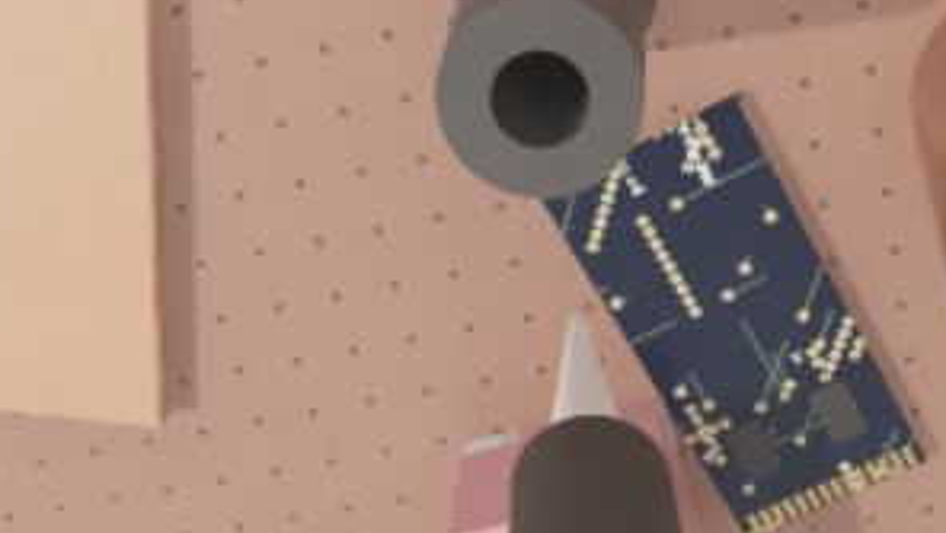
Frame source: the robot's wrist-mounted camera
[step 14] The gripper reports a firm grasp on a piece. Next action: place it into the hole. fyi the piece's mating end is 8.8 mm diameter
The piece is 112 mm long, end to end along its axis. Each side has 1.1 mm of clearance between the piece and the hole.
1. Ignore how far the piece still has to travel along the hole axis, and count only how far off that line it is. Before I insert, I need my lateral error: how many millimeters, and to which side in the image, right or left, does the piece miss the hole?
6.6 mm, right

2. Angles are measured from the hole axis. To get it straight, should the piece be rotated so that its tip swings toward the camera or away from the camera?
Toward the camera

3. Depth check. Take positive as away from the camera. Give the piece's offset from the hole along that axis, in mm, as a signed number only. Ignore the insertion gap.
+21.2

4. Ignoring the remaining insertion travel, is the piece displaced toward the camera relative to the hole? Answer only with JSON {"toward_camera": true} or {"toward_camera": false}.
{"toward_camera": false}

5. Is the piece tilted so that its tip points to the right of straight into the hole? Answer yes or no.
no
